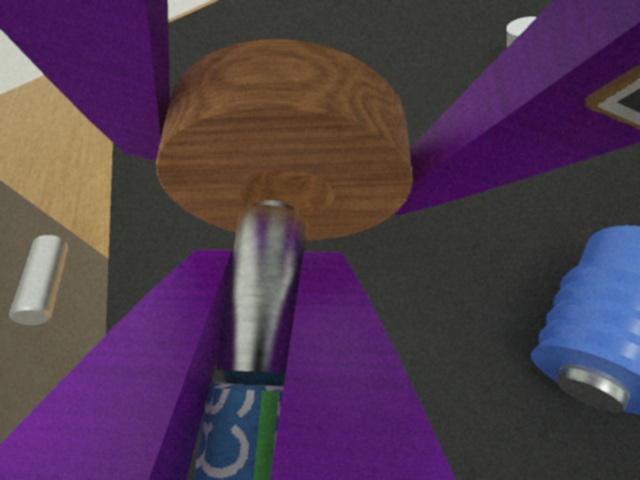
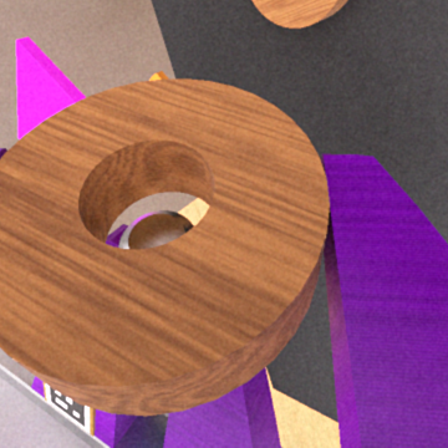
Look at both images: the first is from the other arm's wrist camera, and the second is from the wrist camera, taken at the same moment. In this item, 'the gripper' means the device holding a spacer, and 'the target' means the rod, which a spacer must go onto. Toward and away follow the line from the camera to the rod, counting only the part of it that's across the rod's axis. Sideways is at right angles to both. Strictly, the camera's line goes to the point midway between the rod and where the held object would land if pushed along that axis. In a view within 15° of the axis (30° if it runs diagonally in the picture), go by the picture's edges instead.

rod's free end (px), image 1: [274, 211]
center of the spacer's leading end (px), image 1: [287, 195]
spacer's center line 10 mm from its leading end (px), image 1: [289, 154]
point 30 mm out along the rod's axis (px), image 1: [286, 96]
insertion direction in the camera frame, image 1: [-0.04, 0.93, -0.37]
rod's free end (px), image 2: [156, 237]
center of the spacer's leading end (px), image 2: [163, 238]
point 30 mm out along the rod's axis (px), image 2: [113, 105]
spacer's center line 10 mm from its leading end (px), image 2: [151, 201]
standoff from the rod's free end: 3.2 mm
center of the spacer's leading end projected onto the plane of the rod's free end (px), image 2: [166, 248]
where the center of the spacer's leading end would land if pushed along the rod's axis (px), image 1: [286, 209]
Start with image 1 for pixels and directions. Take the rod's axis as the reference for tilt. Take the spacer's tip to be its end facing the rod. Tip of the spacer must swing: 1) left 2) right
1
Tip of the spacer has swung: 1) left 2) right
2
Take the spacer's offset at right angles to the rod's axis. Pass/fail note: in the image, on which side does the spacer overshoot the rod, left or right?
Right
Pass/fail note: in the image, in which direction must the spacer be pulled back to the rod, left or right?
Left
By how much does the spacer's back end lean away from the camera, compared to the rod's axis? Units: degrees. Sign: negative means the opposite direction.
1
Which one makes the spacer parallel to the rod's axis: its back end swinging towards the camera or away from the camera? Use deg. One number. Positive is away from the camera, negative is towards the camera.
-1
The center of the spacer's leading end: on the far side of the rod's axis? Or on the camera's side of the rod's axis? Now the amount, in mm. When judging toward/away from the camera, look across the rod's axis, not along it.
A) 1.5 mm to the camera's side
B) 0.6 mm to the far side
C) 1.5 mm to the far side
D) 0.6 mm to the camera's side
A
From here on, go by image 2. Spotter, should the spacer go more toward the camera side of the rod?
No
